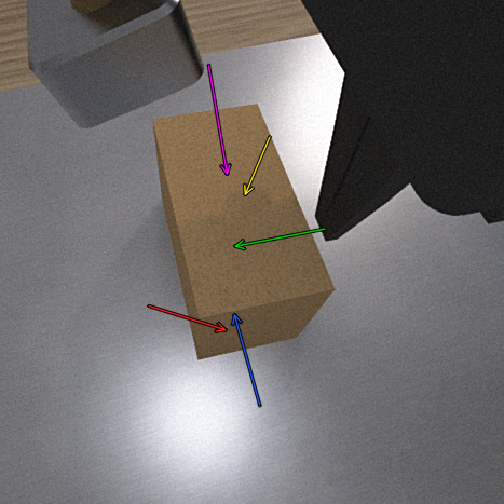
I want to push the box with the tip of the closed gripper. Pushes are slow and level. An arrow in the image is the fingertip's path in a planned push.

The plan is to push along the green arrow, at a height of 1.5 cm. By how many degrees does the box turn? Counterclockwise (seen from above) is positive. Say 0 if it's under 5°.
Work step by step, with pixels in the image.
The push goes from [325, 228] to [235, 246].
In the image, it goes mostly left.
The center of mass is at [227, 232]. Projected to the push's height, it's at [225, 248].
The push's line passes through the center of mass.
Pushing left, through the center of mass, slides it with almost no turn.
Answer: 0
